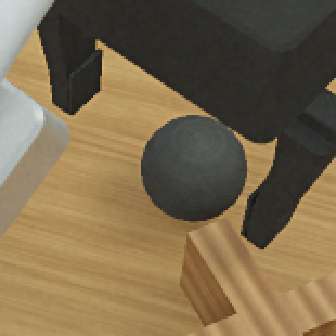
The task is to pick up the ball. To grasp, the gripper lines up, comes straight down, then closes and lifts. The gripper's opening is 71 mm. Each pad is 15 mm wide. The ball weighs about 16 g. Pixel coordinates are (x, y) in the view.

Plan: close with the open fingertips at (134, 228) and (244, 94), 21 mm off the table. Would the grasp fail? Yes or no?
No
